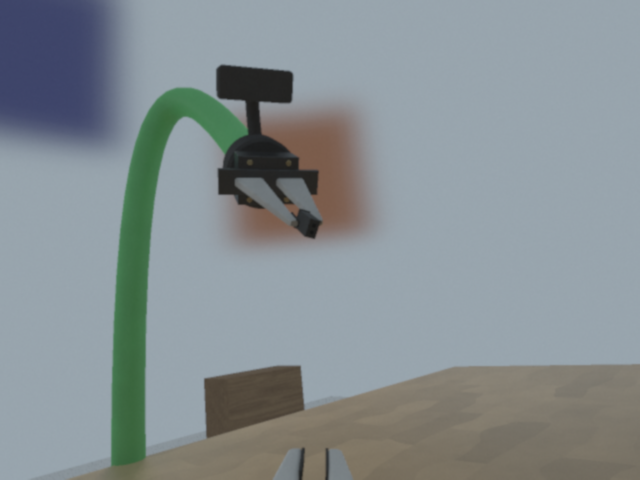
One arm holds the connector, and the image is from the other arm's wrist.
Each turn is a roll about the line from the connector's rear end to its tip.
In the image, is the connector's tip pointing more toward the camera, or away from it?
Toward

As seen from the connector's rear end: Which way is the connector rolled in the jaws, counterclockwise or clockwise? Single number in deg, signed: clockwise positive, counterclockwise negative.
-16

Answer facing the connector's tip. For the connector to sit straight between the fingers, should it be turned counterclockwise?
Yes
